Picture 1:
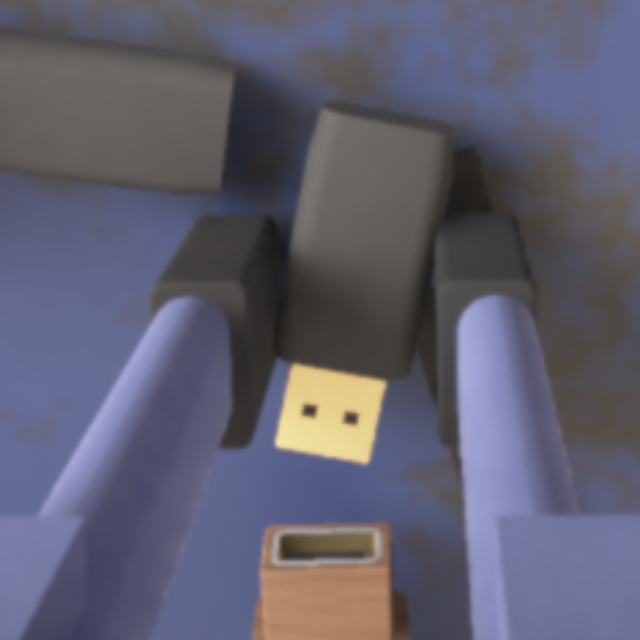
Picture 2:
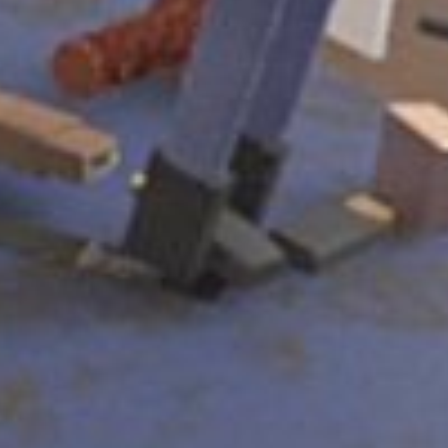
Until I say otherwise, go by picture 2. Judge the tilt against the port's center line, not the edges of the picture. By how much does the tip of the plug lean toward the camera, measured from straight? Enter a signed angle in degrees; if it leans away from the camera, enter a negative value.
-7°

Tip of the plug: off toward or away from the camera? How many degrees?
Away, 7°

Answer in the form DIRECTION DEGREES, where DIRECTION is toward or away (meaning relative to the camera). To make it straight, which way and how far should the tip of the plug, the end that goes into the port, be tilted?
toward 7

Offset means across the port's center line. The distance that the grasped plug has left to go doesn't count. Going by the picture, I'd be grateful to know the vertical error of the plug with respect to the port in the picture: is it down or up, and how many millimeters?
Down, 1 mm

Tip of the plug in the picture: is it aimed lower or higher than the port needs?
higher

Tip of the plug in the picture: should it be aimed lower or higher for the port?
lower
